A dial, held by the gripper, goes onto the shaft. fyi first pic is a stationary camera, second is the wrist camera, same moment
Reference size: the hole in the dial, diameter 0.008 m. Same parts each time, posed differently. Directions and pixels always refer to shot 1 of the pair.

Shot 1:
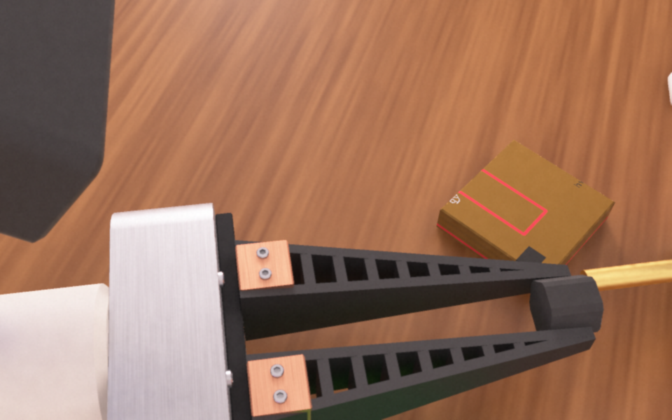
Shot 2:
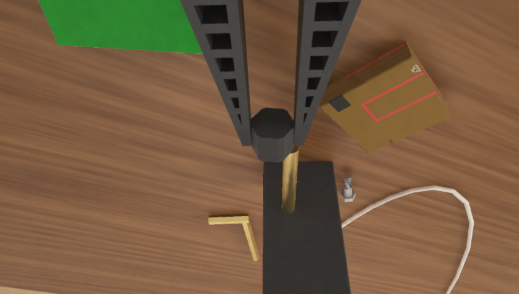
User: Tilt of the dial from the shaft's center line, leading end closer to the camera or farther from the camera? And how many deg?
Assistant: 0.1° closer

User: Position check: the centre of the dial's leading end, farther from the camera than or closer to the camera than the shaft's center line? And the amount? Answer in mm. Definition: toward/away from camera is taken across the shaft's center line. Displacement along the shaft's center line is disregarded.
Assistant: 5.0 mm closer

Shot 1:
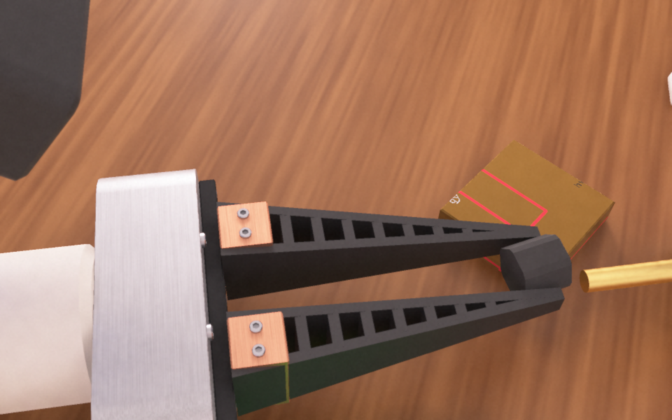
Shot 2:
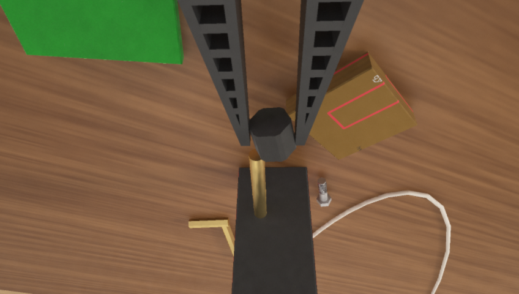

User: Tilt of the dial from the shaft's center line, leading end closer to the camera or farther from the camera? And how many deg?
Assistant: 2.2° farther

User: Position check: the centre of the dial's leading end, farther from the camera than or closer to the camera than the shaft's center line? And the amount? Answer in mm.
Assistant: 4.7 mm farther
